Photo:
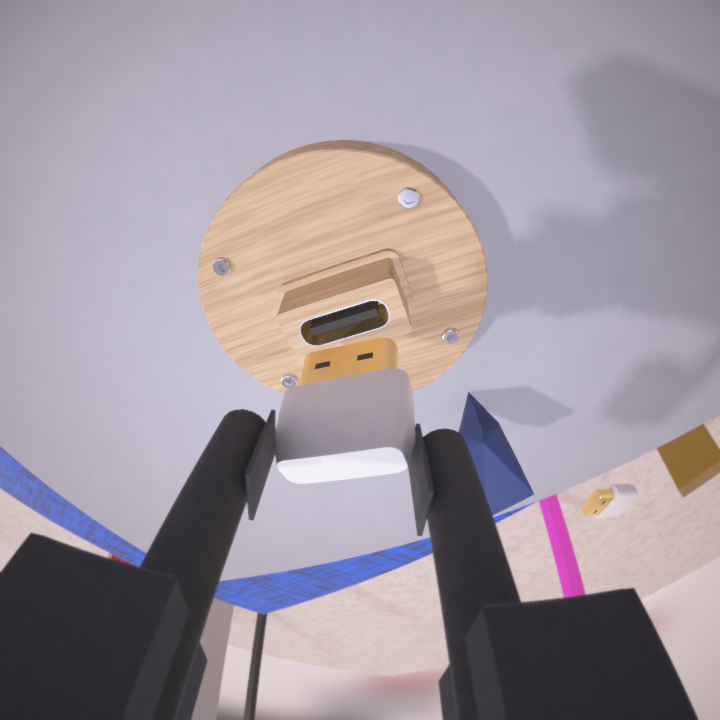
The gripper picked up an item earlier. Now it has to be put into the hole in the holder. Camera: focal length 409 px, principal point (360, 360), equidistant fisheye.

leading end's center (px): (350, 355)
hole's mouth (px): (343, 323)
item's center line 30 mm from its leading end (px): (341, 461)
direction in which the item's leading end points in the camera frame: [0.05, -0.68, 0.73]
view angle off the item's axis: 43 degrees
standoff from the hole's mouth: 11.2 mm
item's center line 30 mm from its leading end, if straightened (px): (344, 452)
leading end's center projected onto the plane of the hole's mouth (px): (352, 330)
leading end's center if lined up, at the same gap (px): (341, 349)
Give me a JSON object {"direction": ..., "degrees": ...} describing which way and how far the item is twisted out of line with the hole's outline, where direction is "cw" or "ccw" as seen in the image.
{"direction": "cw", "degrees": 3}
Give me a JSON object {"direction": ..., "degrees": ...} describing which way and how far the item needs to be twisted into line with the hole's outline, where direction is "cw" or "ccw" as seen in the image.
{"direction": "ccw", "degrees": 3}
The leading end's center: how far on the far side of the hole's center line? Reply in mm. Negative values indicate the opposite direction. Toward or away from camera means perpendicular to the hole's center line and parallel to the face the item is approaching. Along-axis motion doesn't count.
1.8
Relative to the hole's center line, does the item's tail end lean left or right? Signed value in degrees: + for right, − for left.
-1
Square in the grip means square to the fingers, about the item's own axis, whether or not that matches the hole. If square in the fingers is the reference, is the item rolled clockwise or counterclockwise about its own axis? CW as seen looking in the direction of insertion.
counterclockwise
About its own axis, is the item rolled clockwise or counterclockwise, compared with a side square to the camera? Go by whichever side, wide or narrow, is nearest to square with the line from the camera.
counterclockwise
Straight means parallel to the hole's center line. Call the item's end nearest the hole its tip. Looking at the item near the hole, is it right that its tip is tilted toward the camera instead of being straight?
Yes
